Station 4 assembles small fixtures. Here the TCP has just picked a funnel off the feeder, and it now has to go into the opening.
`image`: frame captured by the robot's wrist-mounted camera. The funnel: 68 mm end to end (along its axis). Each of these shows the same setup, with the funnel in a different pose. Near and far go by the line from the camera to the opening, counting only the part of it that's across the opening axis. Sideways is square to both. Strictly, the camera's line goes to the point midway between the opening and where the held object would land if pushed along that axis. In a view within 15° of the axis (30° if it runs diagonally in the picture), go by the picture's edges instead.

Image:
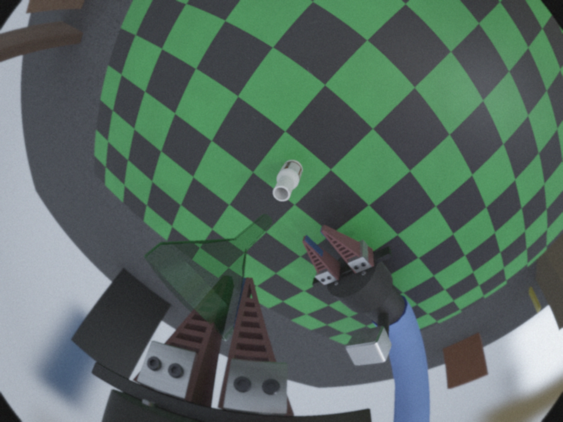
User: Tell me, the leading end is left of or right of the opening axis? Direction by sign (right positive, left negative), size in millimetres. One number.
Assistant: -1.5

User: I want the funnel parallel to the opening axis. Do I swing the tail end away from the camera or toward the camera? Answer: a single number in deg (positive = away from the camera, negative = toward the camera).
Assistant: -12.6

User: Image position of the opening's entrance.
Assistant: (281, 193)

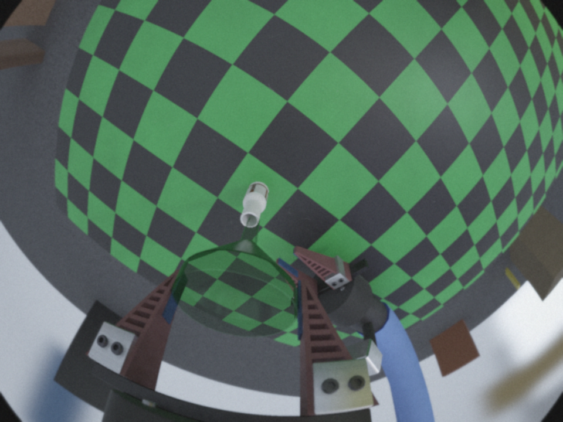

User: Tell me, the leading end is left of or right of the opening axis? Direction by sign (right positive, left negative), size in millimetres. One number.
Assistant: +3.0

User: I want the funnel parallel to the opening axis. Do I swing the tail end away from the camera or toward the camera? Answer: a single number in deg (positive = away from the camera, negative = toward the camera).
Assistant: -1.5

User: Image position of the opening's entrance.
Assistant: (249, 220)

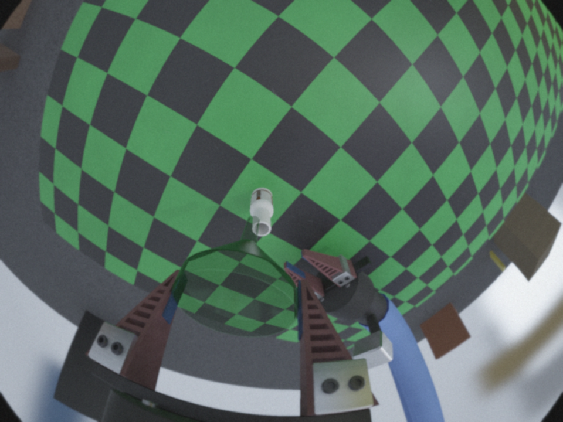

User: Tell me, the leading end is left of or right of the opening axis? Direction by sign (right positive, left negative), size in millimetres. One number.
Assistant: -5.6

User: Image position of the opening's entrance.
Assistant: (261, 229)

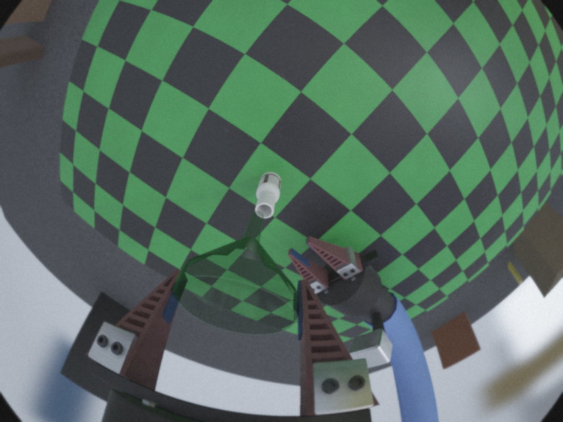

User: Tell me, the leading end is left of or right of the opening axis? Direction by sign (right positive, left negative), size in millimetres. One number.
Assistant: -3.7

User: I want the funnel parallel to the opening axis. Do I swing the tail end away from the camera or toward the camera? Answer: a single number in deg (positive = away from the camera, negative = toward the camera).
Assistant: -3.4

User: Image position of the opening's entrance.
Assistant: (264, 210)

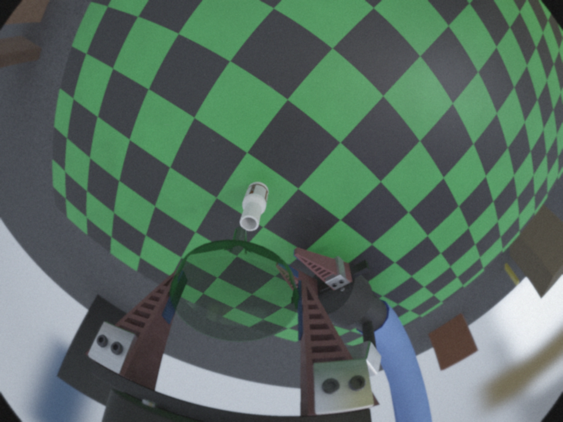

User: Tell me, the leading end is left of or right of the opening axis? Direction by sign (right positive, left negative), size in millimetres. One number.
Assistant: -4.2

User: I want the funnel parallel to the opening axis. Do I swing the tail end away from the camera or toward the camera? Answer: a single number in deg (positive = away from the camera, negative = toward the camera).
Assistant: +12.7

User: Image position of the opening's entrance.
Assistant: (249, 223)

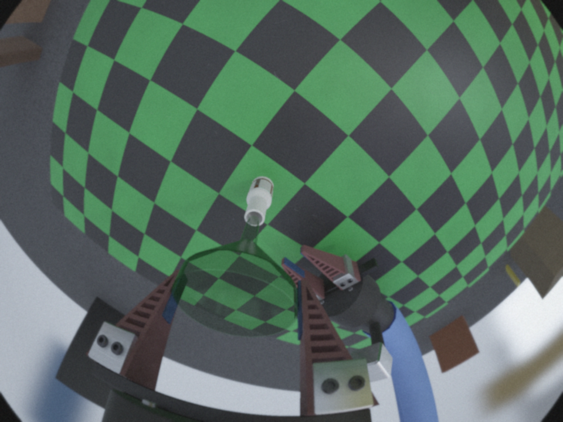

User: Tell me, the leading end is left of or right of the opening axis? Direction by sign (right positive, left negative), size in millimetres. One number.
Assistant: 0.0

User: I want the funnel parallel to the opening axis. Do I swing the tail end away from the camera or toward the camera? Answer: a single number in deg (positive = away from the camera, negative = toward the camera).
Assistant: 0.0

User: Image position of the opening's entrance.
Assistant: (254, 218)

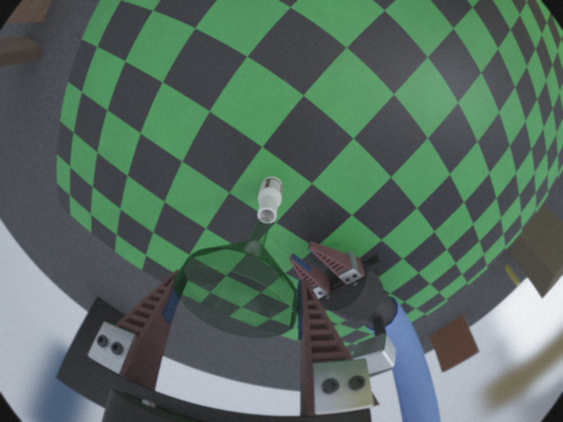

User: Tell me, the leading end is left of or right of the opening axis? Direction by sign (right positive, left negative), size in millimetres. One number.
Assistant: -0.9

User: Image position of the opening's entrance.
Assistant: (266, 215)
